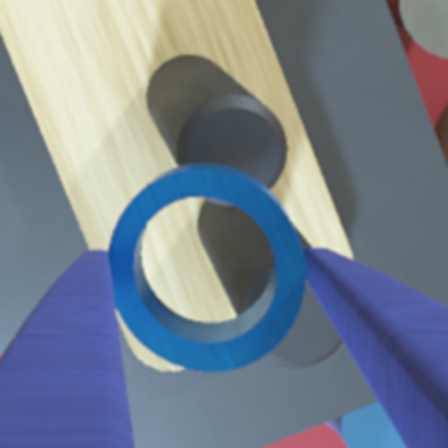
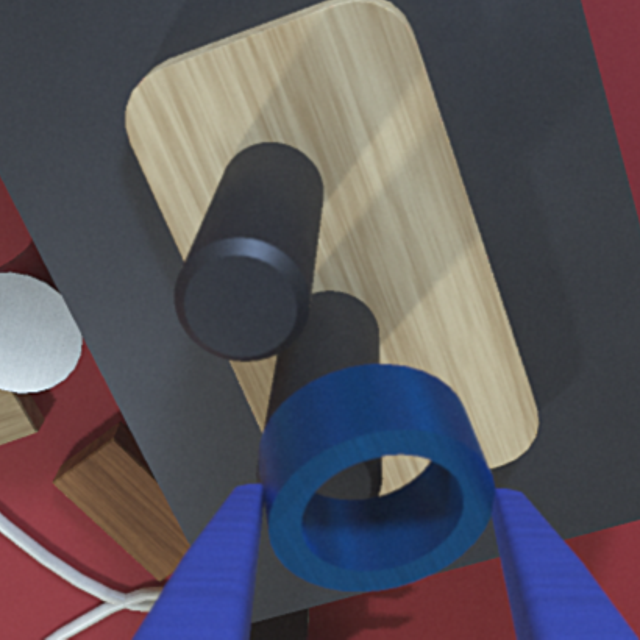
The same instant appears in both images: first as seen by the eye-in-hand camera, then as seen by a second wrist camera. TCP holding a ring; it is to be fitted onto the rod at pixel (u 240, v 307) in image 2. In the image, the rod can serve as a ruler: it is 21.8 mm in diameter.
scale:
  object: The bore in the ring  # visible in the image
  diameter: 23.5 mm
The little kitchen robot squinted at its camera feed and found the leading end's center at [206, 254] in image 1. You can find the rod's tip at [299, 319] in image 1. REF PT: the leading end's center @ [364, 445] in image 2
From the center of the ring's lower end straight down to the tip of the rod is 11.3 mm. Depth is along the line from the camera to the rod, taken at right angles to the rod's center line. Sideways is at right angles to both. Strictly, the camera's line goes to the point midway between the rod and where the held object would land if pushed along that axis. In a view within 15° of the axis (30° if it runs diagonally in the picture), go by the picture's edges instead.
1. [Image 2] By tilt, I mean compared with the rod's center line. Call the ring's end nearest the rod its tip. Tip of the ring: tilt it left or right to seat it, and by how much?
Right by 12°
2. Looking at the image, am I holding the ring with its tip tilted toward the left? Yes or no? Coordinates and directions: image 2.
Yes
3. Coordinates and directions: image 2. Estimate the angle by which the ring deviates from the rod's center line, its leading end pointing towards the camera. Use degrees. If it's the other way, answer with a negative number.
10
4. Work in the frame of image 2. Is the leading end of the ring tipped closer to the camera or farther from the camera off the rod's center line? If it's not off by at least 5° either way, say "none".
closer
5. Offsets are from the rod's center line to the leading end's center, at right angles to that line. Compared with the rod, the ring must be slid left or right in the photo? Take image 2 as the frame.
Left
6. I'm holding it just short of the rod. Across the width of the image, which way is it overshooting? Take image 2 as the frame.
To the right.
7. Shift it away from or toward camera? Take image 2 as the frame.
Toward
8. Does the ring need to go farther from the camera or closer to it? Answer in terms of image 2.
Closer to the camera, by 15.2 mm.
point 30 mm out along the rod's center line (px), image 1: [350, 398]
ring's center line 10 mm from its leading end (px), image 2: [377, 494]
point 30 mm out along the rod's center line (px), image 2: [213, 406]
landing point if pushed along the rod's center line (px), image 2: [364, 407]
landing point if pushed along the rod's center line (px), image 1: [196, 233]
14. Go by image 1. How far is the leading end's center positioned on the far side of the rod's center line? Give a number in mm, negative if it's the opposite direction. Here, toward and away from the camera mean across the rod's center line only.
-24.9
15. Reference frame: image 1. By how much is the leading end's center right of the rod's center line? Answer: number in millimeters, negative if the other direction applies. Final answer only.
-9.2
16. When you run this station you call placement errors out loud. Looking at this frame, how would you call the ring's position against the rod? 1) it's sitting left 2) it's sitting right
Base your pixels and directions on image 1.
1
